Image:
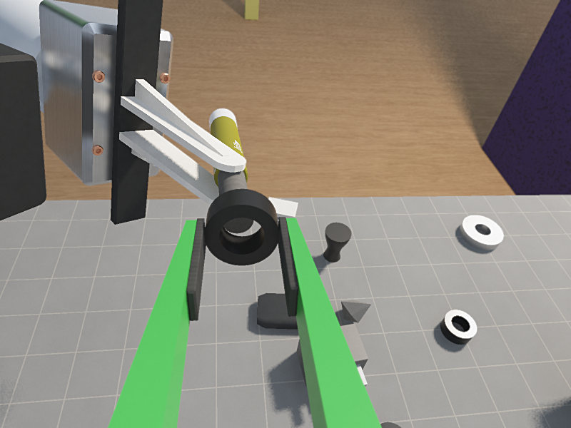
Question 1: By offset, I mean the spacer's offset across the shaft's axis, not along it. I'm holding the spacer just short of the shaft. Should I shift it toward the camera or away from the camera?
I should shift it away from the camera.

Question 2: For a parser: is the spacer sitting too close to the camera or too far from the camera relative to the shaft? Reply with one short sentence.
It is too close to the camera.

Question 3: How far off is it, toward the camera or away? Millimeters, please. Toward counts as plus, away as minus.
+1 mm

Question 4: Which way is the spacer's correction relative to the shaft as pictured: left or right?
Left

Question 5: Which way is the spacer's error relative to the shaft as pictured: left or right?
Right

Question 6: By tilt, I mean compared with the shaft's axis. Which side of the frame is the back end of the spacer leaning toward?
Left

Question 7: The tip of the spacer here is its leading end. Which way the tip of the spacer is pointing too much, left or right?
It points too much to the right.

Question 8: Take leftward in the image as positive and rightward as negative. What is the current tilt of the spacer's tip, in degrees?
-6°
